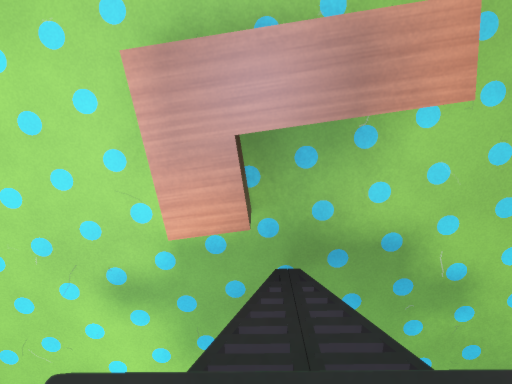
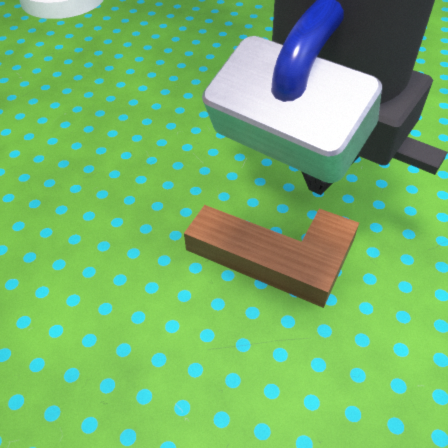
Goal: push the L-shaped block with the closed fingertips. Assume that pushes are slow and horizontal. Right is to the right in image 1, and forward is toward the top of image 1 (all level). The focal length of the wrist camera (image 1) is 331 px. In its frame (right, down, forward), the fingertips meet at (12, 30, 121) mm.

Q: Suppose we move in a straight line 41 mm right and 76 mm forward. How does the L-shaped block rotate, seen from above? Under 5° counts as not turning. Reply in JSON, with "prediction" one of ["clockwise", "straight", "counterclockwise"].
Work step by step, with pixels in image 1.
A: The push goes from (287, 273) to (437, 47).
In image 1, it goes mostly up.
The center of mass is at (272, 103).
The push's line passes right of the center of mass.
Pushing up, right of the center of mass, turns it counterclockwise.
Answer: {"prediction": "counterclockwise"}

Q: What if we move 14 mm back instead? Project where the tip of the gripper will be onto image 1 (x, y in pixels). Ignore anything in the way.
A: (286, 306)

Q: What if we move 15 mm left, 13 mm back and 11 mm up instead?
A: (245, 323)

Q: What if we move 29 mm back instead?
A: (285, 336)
